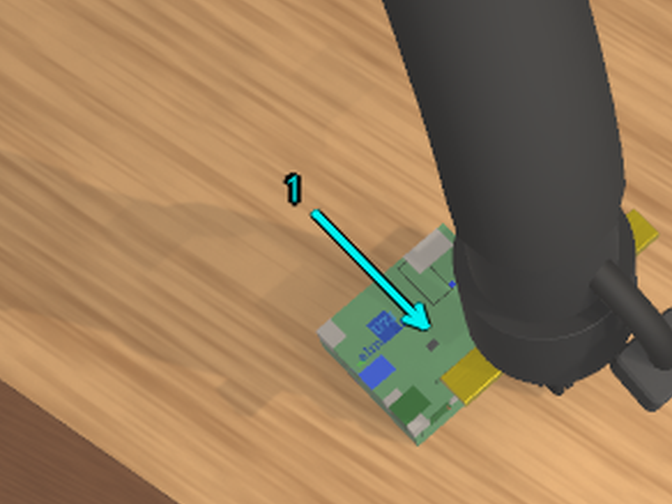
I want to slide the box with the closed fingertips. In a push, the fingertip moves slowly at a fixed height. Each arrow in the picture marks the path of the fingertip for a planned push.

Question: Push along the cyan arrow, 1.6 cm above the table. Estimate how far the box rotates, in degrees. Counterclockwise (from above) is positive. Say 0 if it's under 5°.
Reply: 0
